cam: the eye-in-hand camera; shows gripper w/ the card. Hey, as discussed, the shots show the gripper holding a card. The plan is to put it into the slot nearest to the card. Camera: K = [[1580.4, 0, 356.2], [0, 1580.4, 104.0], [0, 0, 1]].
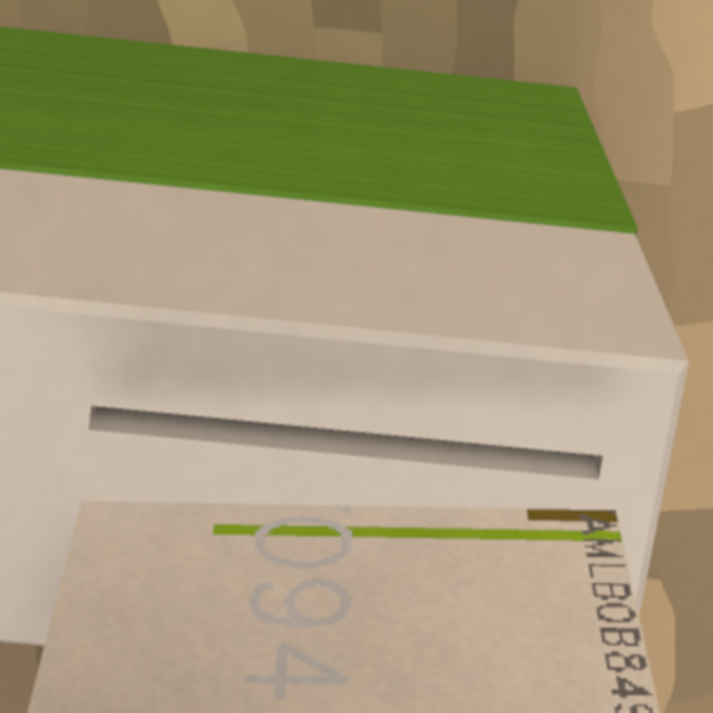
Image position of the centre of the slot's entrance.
(346, 442)

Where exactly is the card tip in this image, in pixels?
(348, 507)

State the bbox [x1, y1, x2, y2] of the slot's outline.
[88, 405, 603, 479]

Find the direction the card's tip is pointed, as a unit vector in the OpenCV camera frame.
[0.01, -0.42, 0.91]

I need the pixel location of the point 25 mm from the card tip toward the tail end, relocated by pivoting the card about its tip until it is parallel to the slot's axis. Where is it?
(346, 668)

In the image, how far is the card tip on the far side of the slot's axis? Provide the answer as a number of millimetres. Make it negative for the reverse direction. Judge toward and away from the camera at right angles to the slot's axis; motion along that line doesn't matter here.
-0.2

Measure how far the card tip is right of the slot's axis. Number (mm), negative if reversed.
0.3

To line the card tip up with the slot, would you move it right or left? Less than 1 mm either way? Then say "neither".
neither

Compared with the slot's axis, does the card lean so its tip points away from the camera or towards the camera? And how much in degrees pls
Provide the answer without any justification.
Towards, 6.7°

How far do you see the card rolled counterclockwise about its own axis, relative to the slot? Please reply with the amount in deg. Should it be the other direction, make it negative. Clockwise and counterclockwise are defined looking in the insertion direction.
5.4

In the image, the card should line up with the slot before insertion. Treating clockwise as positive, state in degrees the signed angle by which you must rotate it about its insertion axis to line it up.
+5.4°
